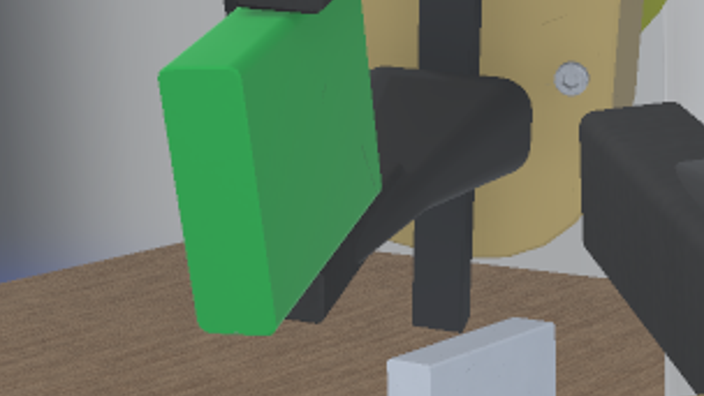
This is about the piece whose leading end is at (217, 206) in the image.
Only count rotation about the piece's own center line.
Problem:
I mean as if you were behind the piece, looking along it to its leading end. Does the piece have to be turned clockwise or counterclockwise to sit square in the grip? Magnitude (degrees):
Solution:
counterclockwise, 7°

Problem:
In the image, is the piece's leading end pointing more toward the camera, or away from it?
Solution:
toward

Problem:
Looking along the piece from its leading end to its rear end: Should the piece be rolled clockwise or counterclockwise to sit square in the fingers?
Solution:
clockwise
